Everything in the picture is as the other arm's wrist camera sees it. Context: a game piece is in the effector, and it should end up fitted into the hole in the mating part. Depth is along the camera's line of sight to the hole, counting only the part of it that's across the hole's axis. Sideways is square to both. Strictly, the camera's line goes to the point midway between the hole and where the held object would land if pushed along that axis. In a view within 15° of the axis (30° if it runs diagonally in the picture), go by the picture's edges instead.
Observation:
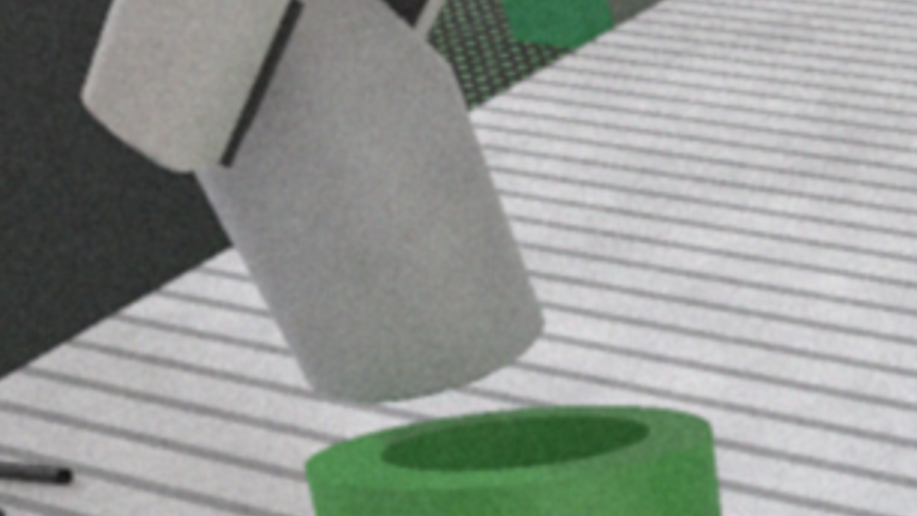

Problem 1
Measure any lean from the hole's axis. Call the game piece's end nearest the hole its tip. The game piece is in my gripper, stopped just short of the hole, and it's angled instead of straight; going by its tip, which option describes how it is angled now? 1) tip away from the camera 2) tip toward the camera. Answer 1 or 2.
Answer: 1
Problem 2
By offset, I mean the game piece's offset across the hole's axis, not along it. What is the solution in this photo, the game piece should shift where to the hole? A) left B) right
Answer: B
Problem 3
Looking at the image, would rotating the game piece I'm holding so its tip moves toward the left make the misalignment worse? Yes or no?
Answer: No
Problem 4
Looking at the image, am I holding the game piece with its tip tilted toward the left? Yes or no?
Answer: No
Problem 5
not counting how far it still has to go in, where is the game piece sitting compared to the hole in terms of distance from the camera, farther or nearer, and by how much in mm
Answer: farther, 13.4 mm
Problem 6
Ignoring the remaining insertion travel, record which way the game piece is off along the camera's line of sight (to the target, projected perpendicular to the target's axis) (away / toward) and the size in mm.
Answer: Away, 13.4 mm
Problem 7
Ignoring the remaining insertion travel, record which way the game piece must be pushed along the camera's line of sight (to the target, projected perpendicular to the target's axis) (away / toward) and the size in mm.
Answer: Toward, 13.4 mm
